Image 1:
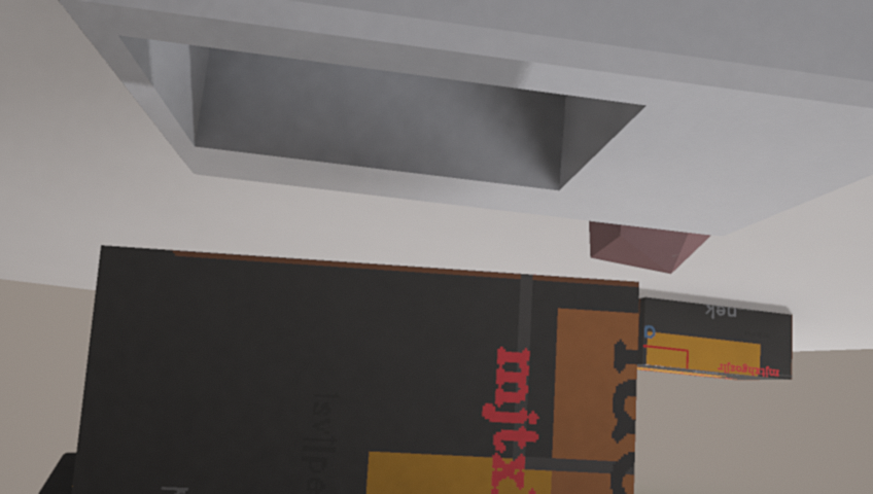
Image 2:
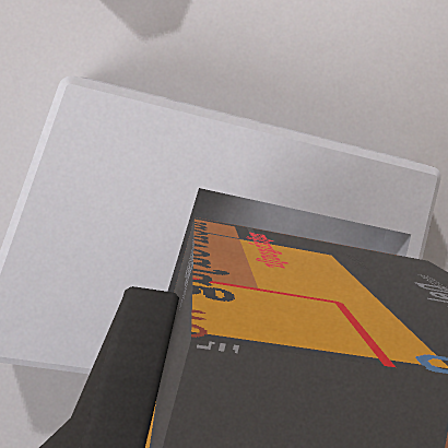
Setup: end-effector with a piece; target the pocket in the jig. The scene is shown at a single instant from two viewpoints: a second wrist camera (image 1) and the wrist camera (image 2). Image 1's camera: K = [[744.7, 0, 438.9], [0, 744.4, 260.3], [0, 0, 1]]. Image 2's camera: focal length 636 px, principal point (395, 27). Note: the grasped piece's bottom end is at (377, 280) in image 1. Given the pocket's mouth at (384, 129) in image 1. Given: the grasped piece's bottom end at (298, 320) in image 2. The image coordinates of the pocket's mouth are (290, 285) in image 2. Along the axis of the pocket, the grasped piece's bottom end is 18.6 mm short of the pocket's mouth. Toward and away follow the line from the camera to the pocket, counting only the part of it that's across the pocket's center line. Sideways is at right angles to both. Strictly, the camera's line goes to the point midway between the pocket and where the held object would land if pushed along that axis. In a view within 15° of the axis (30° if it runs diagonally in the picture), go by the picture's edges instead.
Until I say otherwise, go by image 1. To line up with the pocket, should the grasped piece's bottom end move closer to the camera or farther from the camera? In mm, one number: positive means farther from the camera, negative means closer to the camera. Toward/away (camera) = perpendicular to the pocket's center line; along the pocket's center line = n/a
2

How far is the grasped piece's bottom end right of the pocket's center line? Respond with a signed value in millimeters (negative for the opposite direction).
1

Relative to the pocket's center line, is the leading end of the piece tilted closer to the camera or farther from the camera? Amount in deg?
3 degrees closer

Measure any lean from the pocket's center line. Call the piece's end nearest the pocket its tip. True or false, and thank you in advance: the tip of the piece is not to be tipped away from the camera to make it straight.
False

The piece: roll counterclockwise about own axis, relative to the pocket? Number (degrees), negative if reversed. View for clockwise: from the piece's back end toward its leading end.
1

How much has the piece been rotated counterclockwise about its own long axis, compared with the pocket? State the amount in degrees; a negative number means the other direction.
1

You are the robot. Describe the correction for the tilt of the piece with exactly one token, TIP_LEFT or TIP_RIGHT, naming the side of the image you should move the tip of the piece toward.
TIP_RIGHT

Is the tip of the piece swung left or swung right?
It's swung left.
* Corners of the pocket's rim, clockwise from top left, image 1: (117, 35), (646, 105), (559, 190), (194, 146)
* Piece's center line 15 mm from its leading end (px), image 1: (368, 413)
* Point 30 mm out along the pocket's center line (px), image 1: (357, 380)
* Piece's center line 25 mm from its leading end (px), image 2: (321, 363)
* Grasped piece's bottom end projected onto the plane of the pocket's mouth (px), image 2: (283, 292)
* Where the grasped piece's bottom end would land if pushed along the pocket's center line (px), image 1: (394, 125)

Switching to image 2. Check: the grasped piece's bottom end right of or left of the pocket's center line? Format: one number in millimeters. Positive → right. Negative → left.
-2

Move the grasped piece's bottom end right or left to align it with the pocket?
Right
